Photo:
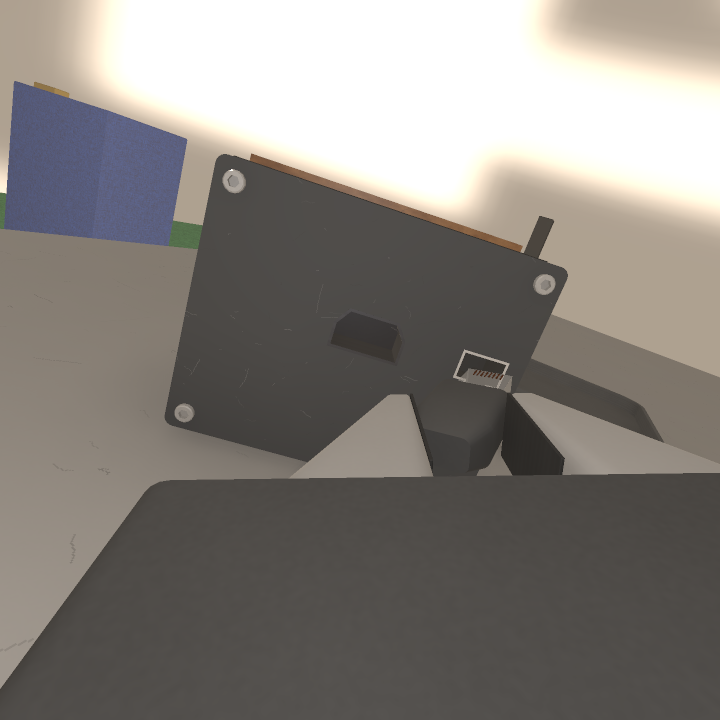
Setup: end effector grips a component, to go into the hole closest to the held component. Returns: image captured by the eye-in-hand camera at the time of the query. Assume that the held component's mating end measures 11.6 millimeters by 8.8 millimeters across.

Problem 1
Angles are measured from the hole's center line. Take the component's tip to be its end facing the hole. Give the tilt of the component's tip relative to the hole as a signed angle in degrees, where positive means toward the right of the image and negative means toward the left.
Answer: +30°
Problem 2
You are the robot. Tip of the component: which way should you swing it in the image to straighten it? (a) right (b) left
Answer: b
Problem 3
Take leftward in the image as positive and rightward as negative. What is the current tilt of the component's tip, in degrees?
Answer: -30°
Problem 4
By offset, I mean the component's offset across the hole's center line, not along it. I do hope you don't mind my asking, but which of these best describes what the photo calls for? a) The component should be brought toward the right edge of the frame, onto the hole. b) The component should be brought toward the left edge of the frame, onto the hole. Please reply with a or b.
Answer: b
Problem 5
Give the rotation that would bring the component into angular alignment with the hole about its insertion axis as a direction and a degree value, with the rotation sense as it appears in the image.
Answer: clockwise 18 deg
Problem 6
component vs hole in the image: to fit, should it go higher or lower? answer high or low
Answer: high
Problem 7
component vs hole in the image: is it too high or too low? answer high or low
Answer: low
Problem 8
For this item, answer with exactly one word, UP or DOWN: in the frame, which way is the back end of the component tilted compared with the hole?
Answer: DOWN
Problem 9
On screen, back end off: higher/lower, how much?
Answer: Lower, 3°
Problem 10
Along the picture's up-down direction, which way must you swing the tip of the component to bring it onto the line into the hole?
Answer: Downward
